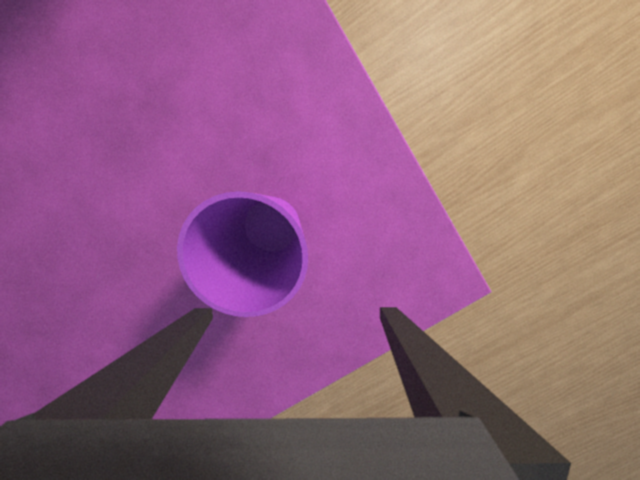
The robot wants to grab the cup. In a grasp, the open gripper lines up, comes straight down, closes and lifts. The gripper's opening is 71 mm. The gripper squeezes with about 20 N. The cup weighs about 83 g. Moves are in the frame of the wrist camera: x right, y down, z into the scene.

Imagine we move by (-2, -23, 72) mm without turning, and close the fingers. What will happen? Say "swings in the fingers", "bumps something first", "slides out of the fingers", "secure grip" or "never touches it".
secure grip
